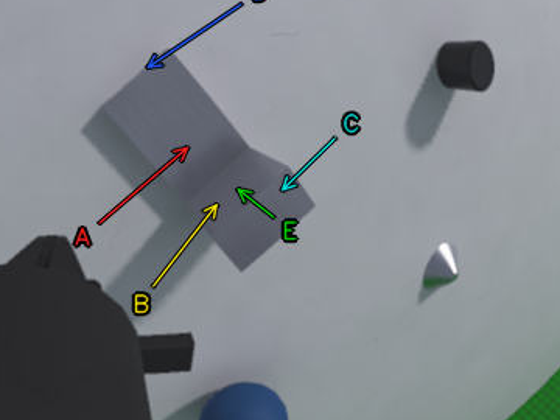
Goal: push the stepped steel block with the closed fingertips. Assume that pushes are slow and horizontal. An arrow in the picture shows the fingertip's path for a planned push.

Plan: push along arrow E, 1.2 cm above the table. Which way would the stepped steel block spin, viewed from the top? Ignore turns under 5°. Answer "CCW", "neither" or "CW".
neither
